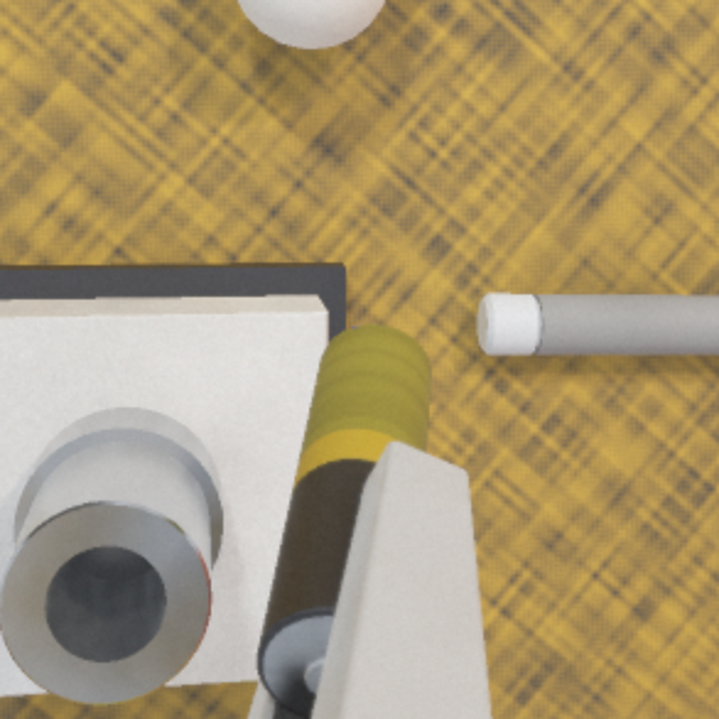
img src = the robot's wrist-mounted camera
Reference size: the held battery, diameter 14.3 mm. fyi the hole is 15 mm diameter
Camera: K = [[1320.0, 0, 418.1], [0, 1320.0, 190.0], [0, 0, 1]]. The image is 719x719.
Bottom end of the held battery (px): (375, 371)
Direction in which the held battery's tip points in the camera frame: [0.05, -0.42, 0.90]
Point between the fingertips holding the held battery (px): (365, 555)
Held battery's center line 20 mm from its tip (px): (361, 469)
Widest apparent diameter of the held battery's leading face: 113 px
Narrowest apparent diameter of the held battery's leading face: 95 px

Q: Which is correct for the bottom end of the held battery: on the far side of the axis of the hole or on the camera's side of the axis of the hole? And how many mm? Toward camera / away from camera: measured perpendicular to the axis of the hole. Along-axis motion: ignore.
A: Camera's side, 26 mm

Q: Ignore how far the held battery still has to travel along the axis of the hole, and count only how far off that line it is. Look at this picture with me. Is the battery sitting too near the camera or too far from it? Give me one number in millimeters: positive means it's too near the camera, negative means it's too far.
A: +26 mm
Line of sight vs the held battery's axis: 33 deg
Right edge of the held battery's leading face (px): (432, 371)

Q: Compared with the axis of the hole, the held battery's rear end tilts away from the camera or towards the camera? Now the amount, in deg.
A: Away, 21 deg
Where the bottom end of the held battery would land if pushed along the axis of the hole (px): (371, 365)
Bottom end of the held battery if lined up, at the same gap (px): (103, 616)
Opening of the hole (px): (106, 604)

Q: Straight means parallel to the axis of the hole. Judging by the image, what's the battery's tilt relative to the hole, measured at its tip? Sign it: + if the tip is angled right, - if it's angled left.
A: 14°
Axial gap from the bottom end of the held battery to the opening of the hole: 4 mm
